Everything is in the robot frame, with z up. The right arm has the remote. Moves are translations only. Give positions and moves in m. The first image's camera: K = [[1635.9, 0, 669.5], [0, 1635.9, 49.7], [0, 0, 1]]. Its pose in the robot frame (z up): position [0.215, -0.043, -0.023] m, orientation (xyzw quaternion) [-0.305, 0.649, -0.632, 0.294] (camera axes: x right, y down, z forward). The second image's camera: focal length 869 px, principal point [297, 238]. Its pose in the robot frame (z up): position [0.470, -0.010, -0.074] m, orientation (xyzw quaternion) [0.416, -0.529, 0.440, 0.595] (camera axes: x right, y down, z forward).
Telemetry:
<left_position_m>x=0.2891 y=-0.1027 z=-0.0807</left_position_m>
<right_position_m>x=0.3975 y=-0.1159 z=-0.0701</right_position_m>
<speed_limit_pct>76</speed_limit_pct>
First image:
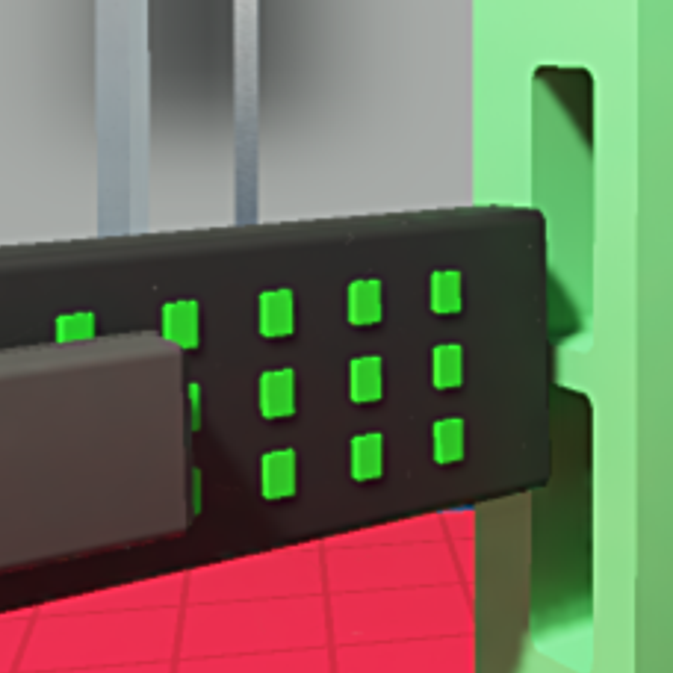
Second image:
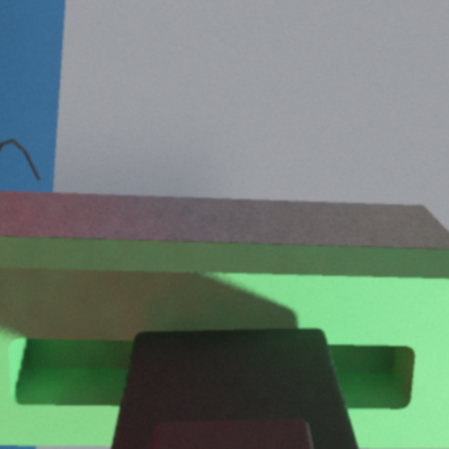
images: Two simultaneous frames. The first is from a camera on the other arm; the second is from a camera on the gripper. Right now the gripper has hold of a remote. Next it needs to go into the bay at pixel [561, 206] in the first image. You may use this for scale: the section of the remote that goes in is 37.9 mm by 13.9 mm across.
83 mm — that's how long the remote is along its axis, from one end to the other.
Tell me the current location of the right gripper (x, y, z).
x=0.3975 y=-0.1159 z=-0.0701

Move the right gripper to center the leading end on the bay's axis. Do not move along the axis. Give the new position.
x=0.3927 y=-0.1159 z=-0.0510
